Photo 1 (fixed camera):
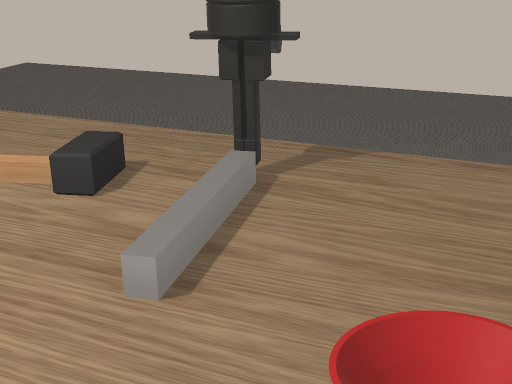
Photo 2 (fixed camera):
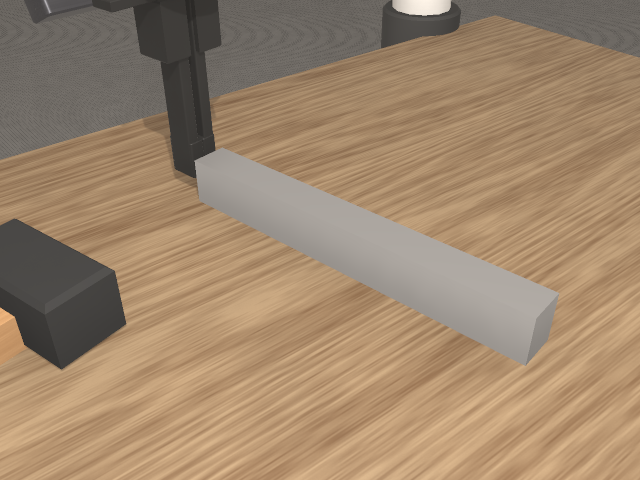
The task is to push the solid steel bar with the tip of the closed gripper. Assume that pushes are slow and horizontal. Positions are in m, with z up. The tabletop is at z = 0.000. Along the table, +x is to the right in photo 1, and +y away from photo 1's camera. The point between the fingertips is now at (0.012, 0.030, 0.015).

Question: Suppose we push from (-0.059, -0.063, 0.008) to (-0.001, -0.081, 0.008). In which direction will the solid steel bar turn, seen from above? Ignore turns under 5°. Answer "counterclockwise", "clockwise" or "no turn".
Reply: clockwise
